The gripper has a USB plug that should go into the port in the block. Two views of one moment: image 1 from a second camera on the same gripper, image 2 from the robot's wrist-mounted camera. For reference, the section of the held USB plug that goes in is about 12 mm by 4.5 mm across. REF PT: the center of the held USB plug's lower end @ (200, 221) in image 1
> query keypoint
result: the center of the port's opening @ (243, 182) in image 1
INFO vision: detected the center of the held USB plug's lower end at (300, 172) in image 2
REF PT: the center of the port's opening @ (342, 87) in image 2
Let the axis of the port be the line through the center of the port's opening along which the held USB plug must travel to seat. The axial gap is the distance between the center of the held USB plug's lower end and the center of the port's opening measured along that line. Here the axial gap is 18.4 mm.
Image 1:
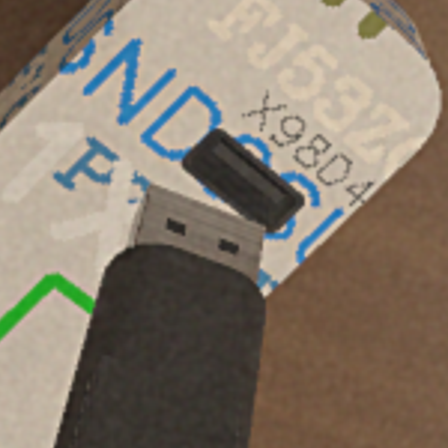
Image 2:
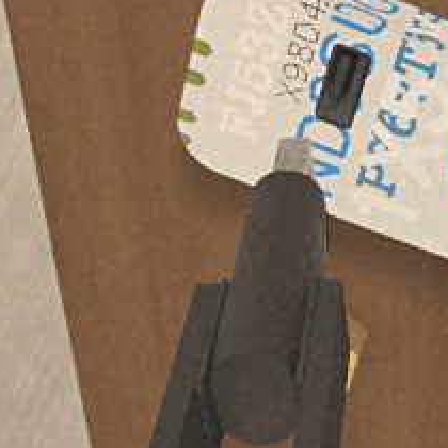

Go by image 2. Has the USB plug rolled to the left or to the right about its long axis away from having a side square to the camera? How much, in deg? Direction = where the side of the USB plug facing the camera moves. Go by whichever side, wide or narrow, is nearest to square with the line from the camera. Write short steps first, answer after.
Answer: Across its tip, its midline runs from (284, 173) to (315, 172)
Square to the camera, that would run from (284, 169) to (315, 176)
So it's rolled about 16° to the left
Answer: 16 deg left
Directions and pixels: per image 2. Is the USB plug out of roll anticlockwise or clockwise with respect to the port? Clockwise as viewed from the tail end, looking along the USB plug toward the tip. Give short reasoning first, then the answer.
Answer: Across its tip, its midline runs from (284, 173) to (315, 172)
Matched to the port, that would run from (284, 168) to (315, 177)
So it's rolled about 20° anticlockwise
Answer: Anticlockwise
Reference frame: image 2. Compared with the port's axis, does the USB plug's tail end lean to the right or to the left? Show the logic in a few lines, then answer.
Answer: Tip at (300, 172)
50 mm back along its center line: (258, 389)
If it were straight, that would be at (178, 361)
The difference has a component of 70.8 px to the right
At about 8.64 px/mm, that's 70.8 / 8.64 = 8.2 mm
Its tail end leans asin(8.2 / 50) = 9° that way, so its tip points to the left
Answer: Right
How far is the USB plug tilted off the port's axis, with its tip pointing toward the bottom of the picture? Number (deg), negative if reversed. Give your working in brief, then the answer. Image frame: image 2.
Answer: Tip at (300, 172)
50 mm back along its center line: (258, 389)
If it were straight, that would be at (178, 361)
The difference has a component of 30.2 px toward the bottom of the picture
At about 7.38 px/mm, that's 30.2 / 7.38 = 4.1 mm
Its tail end leans asin(4.1 / 50) = 5° that way, so its tip points toward the top of the picture
Answer: -5
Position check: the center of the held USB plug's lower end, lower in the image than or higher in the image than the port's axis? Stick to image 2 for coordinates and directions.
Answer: Lower
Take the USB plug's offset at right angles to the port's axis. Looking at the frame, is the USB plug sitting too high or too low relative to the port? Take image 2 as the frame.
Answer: Too low
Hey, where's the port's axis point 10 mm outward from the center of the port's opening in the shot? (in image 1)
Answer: (248, 223)
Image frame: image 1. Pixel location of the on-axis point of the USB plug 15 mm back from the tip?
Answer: (180, 315)
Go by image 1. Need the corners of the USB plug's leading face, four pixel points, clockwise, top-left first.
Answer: (150, 181), (266, 225), (248, 259), (133, 216)
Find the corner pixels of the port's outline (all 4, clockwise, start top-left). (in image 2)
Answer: (338, 46), (367, 58), (346, 126), (318, 115)
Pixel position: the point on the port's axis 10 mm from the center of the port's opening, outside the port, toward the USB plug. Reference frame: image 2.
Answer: (326, 111)
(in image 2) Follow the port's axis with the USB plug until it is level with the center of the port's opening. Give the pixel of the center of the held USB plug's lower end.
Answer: (331, 124)
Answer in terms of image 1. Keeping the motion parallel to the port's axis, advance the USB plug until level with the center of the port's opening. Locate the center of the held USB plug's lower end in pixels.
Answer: (196, 143)
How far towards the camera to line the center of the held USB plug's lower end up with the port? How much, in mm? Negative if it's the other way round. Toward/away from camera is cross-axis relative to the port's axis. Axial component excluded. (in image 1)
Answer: -5.1
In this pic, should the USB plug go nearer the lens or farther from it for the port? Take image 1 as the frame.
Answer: Farther
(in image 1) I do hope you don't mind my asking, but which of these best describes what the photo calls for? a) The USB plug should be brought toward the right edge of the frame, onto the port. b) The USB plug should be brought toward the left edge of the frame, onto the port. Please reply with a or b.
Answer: a
